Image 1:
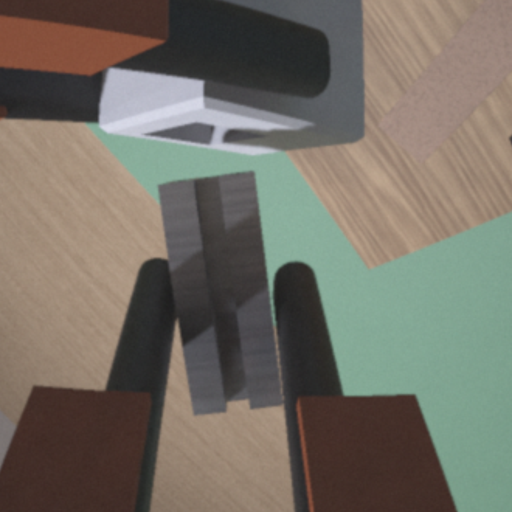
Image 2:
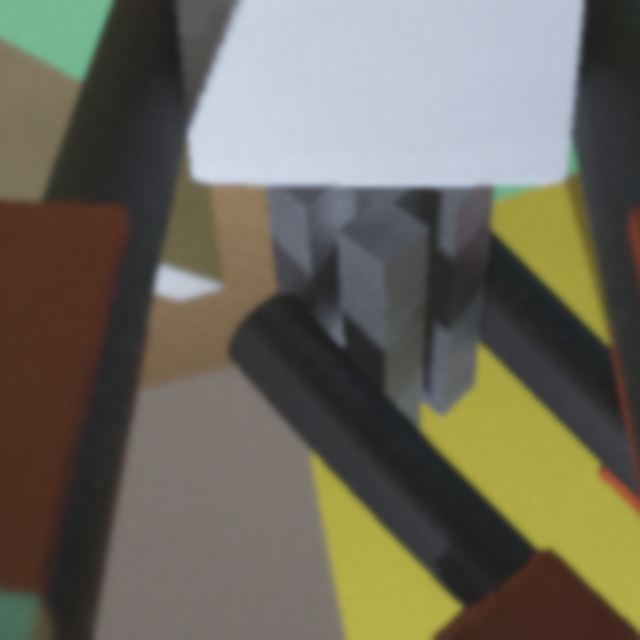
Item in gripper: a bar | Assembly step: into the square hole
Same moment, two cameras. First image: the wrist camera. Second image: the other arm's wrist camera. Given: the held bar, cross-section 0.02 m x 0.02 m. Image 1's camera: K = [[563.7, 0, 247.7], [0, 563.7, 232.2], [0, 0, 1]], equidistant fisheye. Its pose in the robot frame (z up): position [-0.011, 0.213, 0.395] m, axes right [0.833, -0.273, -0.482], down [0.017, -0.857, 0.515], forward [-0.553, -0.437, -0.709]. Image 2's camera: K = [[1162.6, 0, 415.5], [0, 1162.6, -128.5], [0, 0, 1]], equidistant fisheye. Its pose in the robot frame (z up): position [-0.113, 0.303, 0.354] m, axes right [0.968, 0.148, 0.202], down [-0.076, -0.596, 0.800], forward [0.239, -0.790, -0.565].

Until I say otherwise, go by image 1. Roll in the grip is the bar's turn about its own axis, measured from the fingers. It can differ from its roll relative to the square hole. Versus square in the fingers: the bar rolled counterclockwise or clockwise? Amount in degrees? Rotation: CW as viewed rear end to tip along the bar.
1° counterclockwise
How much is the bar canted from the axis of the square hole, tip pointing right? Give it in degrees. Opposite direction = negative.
-9
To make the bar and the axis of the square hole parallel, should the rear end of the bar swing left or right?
Left
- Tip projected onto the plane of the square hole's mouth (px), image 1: (210, 132)
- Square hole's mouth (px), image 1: (204, 134)
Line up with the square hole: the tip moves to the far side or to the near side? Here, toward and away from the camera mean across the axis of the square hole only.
Far side
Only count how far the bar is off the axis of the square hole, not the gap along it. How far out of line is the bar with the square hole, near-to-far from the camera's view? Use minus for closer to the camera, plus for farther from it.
-3.9 mm
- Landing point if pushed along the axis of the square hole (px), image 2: (380, 103)
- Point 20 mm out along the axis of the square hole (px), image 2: (349, 227)
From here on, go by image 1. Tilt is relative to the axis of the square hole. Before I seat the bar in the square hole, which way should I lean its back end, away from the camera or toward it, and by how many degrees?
Toward the camera, by 7 degrees.
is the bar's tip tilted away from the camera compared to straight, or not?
no
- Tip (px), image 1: (208, 177)
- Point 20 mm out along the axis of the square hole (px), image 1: (201, 222)
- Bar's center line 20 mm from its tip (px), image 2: (381, 271)
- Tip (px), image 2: (380, 172)
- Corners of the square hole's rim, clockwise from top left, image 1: (140, 134), (196, 121), (269, 136), (210, 145)
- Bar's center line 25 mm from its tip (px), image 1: (223, 287)
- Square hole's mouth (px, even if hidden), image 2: (347, 96)
